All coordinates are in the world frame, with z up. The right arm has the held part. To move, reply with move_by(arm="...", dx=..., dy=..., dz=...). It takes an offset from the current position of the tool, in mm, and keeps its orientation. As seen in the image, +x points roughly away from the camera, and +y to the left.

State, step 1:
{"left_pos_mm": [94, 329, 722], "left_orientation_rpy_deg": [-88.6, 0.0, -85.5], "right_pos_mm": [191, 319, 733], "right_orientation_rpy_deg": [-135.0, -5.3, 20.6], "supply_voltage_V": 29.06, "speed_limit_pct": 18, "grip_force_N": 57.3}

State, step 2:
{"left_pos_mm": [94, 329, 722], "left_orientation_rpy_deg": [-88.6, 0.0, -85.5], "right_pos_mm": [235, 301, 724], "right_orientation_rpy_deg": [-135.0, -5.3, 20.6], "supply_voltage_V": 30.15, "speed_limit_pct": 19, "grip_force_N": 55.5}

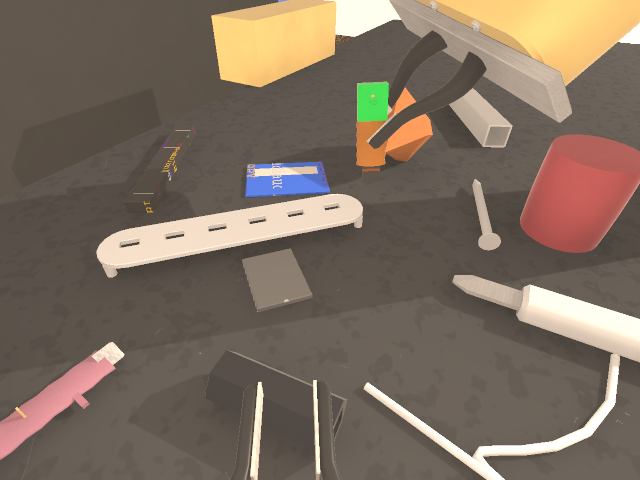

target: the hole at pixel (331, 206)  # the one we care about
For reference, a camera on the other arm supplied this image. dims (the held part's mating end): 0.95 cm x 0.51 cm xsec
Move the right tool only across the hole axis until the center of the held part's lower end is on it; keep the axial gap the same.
move_by(arm="right", dx=6, dy=21, dz=0)
